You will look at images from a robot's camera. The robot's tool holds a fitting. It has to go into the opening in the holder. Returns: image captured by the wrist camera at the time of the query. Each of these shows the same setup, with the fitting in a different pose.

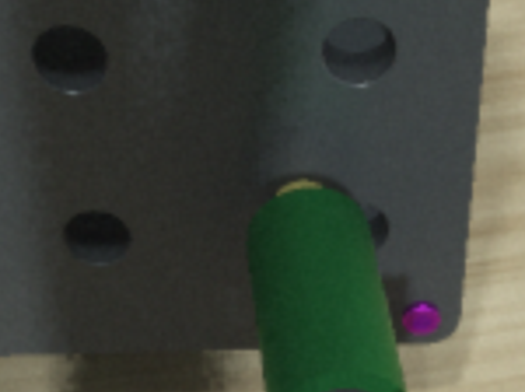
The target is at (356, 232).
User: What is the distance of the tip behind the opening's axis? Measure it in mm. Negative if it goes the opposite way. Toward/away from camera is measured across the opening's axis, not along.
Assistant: -5
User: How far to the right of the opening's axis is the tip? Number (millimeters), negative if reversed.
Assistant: -7
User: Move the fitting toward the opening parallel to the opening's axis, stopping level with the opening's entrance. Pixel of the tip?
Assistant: (301, 203)
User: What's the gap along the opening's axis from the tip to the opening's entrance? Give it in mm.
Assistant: 0 mm

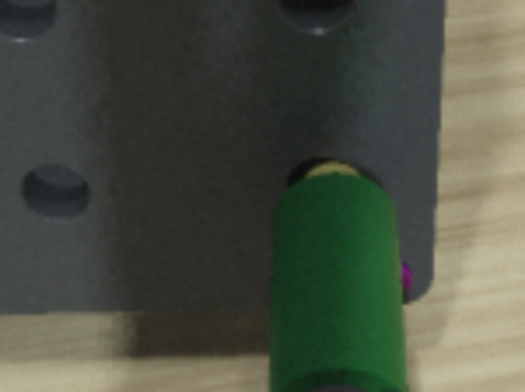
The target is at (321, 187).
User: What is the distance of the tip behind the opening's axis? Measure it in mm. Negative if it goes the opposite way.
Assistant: 0
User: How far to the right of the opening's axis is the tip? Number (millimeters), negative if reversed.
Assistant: 2
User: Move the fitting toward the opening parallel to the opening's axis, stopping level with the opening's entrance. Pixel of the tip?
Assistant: (333, 187)
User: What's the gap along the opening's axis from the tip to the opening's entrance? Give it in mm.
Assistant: 0 mm

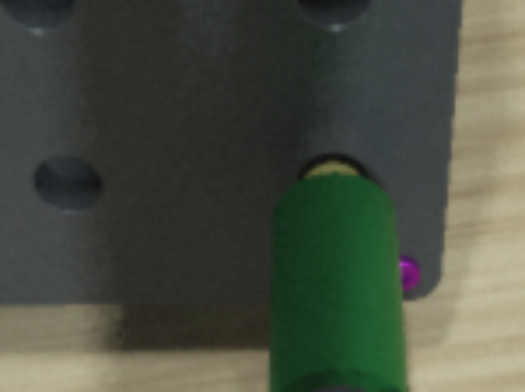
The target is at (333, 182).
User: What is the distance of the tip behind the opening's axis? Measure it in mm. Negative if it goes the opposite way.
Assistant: 0
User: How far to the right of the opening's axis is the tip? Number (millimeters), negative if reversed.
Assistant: 0
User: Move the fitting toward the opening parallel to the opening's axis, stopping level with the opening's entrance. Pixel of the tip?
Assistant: (333, 182)
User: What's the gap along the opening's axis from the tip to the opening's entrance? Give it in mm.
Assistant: 1 mm

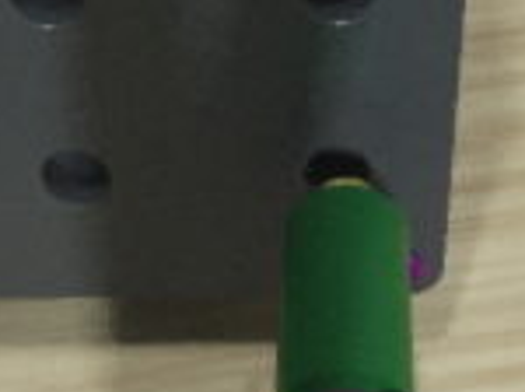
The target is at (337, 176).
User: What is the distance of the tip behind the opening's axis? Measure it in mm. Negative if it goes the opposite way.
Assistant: 1
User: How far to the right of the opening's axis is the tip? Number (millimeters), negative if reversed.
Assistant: 1
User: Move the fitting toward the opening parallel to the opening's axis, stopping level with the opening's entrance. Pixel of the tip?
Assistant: (345, 184)
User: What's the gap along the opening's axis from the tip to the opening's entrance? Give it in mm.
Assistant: 4 mm

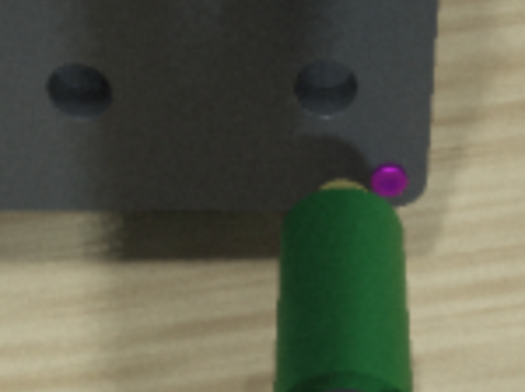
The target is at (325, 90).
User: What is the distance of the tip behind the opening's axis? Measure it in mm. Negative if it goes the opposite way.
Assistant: 2
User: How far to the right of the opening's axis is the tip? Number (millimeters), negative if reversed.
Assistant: 2
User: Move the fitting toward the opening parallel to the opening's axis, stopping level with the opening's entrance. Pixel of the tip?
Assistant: (338, 105)
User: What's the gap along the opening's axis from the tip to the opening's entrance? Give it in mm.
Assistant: 22 mm

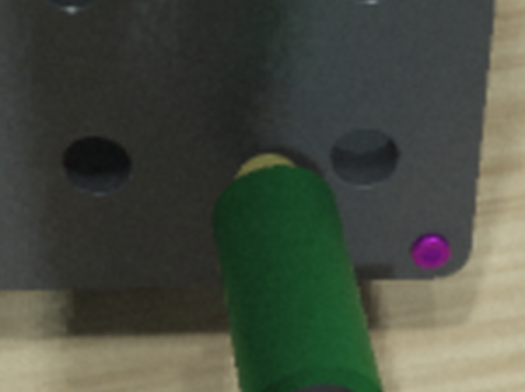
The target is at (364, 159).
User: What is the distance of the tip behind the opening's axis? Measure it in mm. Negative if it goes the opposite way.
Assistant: 0
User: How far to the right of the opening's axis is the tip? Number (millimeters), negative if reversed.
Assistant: -12
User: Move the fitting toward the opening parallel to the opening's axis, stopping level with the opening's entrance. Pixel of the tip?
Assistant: (267, 166)
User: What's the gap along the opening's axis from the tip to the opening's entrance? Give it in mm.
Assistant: 3 mm
